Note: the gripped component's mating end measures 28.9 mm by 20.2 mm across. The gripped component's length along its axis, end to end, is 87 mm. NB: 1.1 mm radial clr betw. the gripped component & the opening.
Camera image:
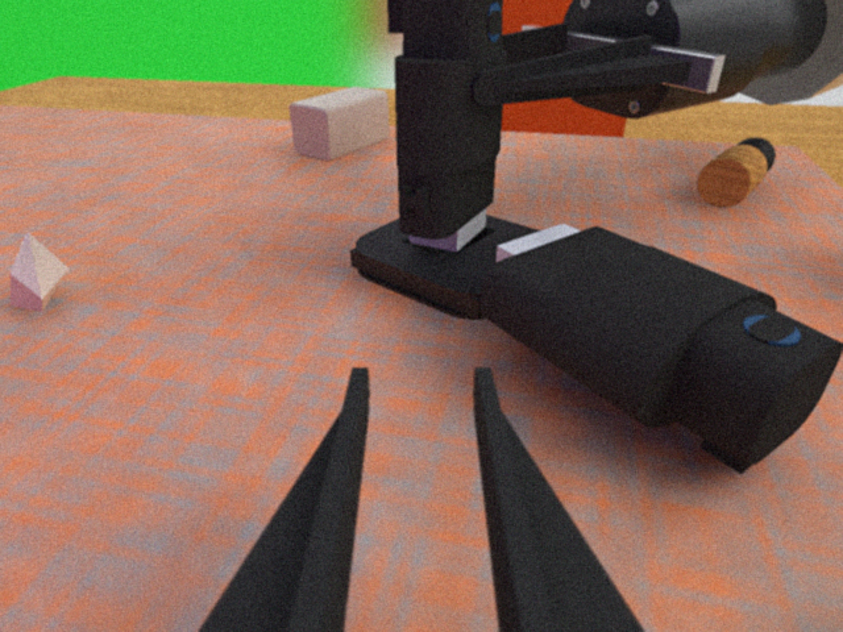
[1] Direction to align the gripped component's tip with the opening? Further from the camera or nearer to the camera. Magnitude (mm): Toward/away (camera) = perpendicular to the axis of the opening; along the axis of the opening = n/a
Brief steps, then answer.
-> Tip at x=448, y=235, opening at x=449, y=235
Gap along the axis ≈ 1.9 mm
Pushed straight in, it lands at x=448, y=239
Its miss has a component of 3.8 px nearer to the camera
Scale that way ≈ 1.05 px/mm
Offset = 3.8 / 1.05 = 3.6 mm
So: Further, 3.6 mm

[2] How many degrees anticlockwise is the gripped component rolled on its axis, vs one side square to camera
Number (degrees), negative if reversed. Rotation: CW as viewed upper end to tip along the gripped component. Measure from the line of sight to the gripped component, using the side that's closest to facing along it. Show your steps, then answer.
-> Across its tip, its midline runs from x=427, y=231 to x=470, y=239
Square to the camera, that would run from x=424, y=234 to x=472, y=235
So it's rolled about 24° clockwise
So: -24

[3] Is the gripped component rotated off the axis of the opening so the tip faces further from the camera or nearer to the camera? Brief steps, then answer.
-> Tip at x=448, y=235
50 mm back along its center line: x=451, y=104
If it were straight, that would be at x=450, y=105
The difference has a component of 1.7 px further from the camera
At about 0.65 px/mm, that's 1.7 / 0.65 = 2.6 mm
Its upper end leans asin(2.6 / 50) = 3° that way, so its tip points nearer to the camera
So: Nearer

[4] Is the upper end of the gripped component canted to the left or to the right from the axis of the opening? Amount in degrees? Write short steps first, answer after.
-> Tip at x=448, y=235
50 mm back along its center line: x=451, y=104
If it were straight, that would be at x=450, y=105
The difference has a component of 1.0 px to the right
At about 2.81 px/mm, that's 1.0 / 2.81 = 0.4 mm
Its upper end leans asin(0.4 / 50) = 0° that way
So: 0 deg

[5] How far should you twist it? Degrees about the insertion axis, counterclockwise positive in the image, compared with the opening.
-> -13

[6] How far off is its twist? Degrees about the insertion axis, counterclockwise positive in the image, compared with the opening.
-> +13

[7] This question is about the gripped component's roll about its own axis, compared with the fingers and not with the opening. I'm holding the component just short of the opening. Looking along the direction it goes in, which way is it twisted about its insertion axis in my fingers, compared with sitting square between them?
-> Counterclockwise

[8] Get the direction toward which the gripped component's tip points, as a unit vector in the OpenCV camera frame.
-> [0.00, 0.87, 0.50]
